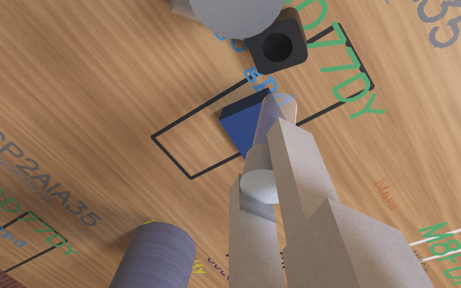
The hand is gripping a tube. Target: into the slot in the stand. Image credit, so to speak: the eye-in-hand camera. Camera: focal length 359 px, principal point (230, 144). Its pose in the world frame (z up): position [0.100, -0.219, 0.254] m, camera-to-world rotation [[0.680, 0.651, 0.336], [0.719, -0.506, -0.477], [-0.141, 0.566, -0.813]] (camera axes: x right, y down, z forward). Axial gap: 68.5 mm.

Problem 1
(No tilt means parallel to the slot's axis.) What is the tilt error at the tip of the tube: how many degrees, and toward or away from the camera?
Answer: 9.3° toward the camera
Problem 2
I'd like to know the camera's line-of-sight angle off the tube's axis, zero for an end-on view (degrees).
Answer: 37.7
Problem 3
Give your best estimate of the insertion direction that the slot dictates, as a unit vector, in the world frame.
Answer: [0.00, 0.00, -1.00]
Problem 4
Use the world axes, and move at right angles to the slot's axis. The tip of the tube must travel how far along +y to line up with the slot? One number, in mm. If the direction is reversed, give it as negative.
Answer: 0.1
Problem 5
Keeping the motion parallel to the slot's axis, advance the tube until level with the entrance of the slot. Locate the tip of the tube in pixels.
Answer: (282, 54)
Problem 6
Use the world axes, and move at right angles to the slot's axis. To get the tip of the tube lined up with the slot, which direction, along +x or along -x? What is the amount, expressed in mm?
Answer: 5.7 mm -x
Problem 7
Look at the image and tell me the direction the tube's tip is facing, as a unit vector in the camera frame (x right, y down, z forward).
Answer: [0.20, -0.69, 0.70]
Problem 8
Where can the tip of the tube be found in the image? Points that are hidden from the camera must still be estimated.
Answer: (279, 104)
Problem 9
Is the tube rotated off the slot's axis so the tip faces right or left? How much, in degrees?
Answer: 3.4° right
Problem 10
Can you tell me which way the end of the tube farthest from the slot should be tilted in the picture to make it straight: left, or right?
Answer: Right
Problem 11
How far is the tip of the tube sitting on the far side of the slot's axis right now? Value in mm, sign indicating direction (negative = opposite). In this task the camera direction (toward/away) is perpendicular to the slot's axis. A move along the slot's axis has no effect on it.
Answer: 4.2
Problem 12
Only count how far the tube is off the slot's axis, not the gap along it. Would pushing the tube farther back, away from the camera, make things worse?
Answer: Yes
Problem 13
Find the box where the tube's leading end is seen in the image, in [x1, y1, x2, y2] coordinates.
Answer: [263, 91, 295, 116]
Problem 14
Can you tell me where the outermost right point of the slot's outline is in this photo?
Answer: (292, 48)
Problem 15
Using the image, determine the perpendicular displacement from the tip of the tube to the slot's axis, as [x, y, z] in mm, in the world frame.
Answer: [-5.7, 0.1, 0.0]
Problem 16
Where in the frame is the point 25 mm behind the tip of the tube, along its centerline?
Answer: (274, 139)
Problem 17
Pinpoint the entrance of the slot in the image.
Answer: (277, 47)
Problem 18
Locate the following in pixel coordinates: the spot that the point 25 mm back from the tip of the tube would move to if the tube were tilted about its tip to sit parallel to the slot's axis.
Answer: (277, 132)
